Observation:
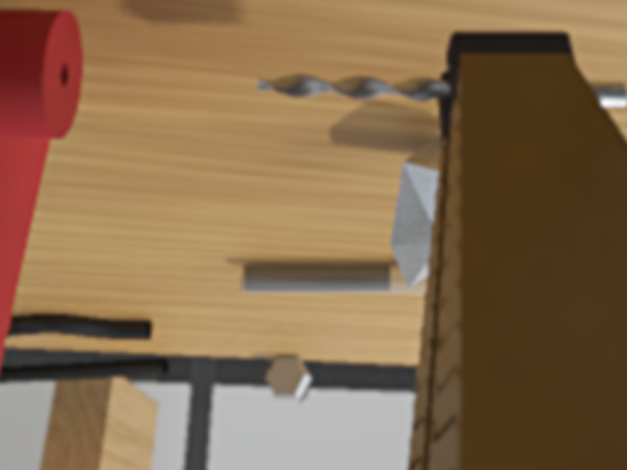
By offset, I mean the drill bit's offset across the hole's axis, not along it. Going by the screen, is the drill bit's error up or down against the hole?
The error is down on the screen.
